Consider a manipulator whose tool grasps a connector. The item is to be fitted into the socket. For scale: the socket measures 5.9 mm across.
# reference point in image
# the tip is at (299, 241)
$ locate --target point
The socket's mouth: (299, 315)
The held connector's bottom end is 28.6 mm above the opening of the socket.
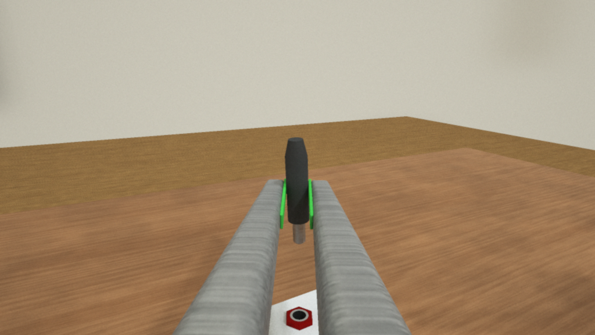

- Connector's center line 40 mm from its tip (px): (296, 154)
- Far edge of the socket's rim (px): (299, 310)
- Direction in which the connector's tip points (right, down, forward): [0.03, 0.94, 0.34]
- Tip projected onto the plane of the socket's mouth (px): (298, 298)
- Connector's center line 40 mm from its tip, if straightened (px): (300, 152)

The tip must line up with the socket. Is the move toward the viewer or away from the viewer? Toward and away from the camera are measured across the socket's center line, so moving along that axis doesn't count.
Toward

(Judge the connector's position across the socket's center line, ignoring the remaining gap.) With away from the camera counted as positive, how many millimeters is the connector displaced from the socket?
11.7 mm

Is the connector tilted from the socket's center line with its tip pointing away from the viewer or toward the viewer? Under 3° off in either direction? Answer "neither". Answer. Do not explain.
Away

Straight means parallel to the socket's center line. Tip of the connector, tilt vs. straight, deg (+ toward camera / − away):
-4°
